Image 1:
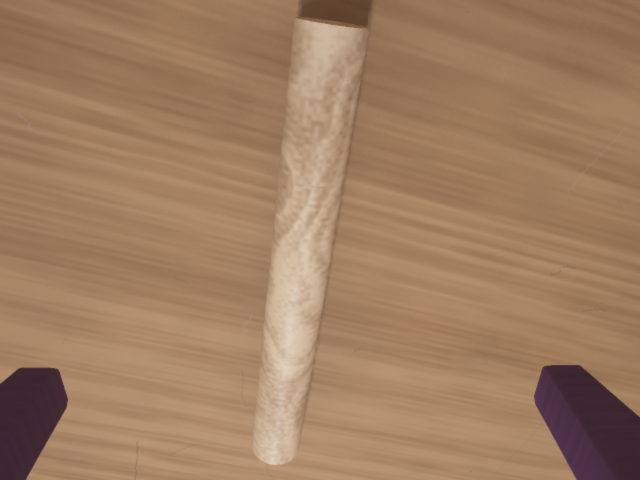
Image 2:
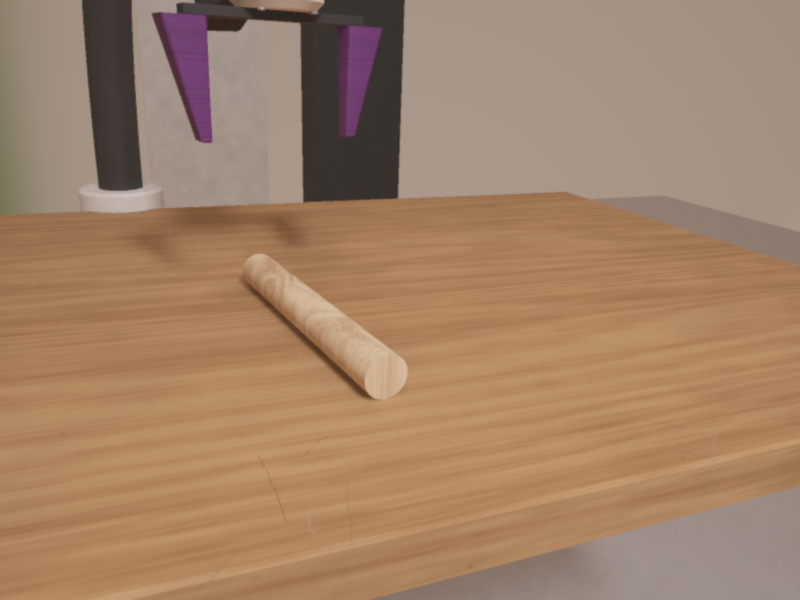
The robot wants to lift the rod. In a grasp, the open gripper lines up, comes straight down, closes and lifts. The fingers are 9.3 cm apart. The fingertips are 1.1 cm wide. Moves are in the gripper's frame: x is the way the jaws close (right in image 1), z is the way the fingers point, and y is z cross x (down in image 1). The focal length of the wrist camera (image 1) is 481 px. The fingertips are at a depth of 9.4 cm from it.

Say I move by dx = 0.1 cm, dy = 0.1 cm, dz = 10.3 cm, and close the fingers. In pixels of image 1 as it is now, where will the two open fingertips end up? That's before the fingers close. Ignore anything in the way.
[187, 191] and [428, 193]

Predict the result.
It's held firmly, and lifts cleanly.

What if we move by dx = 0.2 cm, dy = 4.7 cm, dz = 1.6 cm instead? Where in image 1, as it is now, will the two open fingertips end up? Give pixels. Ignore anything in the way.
[136, 471] and [479, 467]

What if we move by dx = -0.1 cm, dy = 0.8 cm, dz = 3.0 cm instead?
[118, 323] and [476, 322]

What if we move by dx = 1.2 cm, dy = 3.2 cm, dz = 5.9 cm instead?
[202, 328] and [478, 327]

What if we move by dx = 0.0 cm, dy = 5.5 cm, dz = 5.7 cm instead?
[172, 382] and [434, 381]

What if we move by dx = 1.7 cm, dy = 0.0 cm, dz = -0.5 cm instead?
[143, 405] and [636, 401]
